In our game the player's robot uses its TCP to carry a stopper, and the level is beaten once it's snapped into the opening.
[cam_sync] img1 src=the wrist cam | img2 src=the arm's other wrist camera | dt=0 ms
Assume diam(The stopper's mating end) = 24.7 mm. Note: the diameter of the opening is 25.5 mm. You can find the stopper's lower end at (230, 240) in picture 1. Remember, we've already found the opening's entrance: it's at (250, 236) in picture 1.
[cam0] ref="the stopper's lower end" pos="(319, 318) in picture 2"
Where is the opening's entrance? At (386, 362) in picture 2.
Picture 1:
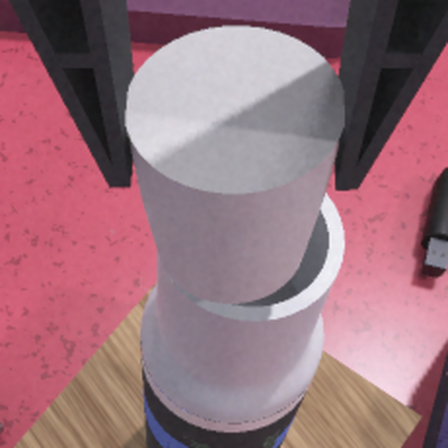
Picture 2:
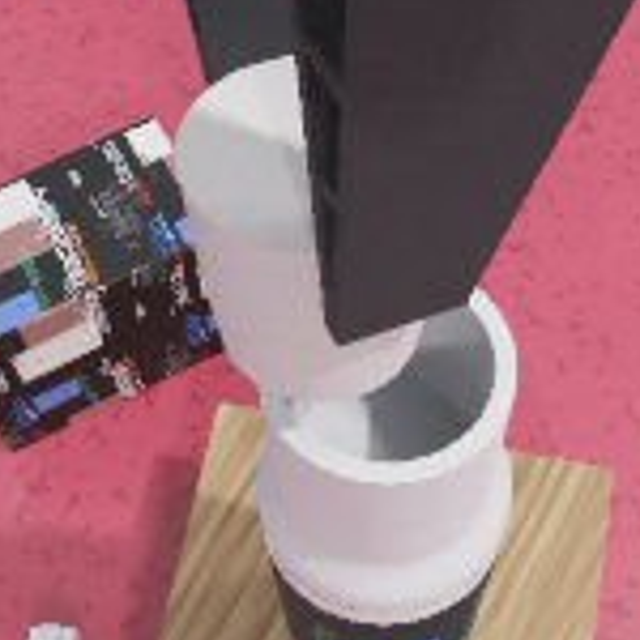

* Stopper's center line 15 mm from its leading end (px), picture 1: (232, 171)
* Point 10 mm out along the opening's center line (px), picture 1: (257, 199)
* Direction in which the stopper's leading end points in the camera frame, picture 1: [0.05, 0.41, 0.91]
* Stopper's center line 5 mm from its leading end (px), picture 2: (319, 290)
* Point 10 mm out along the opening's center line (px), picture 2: (387, 317)
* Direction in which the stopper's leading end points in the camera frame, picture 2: [0.05, 0.41, 0.91]
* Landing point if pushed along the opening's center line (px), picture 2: (323, 356)
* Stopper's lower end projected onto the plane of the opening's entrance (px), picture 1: (226, 269)
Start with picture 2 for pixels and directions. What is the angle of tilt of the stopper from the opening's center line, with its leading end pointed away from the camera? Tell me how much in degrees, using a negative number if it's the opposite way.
-5
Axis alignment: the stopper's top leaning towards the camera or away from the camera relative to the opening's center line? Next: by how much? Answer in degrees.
5° away
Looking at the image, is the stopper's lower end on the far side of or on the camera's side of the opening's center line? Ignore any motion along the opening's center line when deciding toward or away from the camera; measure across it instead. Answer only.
Far side
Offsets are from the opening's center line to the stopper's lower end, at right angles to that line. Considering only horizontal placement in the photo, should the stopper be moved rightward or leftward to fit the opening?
It should be moved rightward.
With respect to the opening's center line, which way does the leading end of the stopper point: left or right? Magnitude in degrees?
3° left
